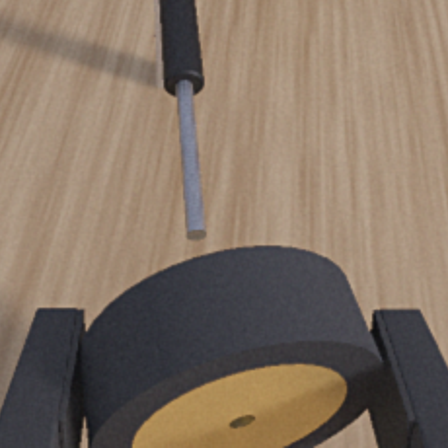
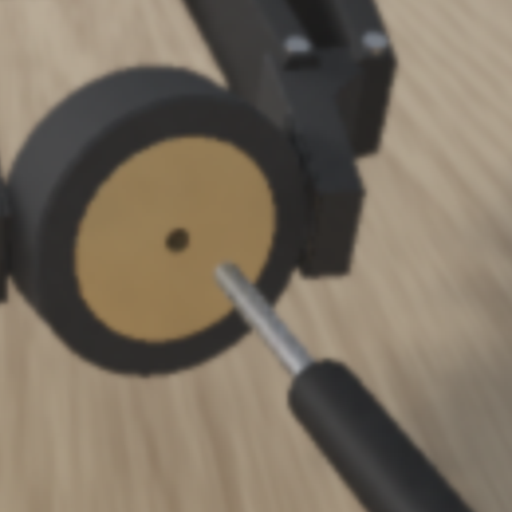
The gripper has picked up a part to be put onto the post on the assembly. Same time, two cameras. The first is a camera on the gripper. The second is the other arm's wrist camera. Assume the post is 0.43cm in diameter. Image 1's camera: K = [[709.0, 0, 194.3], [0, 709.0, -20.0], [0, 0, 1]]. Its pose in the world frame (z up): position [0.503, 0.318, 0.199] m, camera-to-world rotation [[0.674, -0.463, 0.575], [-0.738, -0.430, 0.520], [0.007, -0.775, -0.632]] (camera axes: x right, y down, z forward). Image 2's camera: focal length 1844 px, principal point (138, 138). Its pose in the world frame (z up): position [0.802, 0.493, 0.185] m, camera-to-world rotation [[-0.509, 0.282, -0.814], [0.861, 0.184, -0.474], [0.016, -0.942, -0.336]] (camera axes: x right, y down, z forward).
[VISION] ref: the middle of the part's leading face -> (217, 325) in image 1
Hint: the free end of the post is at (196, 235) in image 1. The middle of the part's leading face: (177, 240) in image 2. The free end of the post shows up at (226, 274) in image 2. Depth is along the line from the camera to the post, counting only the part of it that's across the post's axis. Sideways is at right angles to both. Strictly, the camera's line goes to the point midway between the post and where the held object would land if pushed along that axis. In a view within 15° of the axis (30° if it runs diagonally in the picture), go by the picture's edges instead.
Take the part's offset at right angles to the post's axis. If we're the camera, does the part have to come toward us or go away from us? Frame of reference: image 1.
toward us
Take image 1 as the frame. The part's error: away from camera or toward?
Away from the camera.
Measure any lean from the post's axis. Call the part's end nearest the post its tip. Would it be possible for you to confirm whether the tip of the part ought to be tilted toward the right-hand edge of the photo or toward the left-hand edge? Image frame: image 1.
It ought to be tilted toward the right-hand edge.
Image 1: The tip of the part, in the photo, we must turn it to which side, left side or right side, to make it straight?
right
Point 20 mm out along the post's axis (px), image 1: (204, 334)
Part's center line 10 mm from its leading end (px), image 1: (231, 380)
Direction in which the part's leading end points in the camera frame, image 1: [-0.22, -0.59, 0.77]
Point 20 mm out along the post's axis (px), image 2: (188, 227)
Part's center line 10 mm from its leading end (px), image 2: (152, 218)
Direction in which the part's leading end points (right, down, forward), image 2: [0.42, 0.34, -0.84]
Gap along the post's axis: 17.8 mm
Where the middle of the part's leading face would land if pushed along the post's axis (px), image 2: (210, 283)
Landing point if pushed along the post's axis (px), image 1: (209, 237)
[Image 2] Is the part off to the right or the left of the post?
It's off to the left.
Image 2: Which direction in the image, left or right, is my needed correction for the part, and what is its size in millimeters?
Right, 2.9 mm
